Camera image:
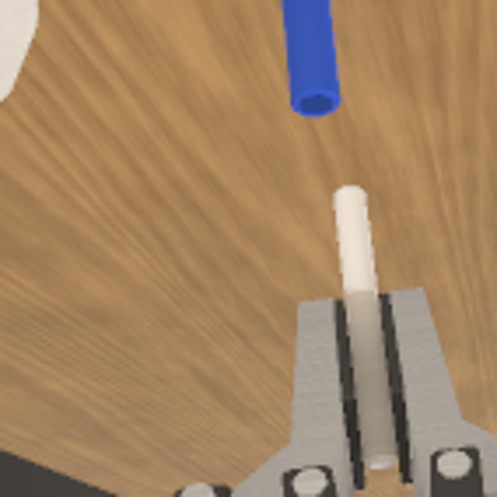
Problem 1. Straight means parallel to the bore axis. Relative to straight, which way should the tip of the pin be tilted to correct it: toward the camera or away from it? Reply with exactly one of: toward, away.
toward
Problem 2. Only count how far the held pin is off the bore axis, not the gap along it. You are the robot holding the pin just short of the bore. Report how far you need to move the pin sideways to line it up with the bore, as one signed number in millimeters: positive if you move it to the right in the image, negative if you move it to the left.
-4.5 mm
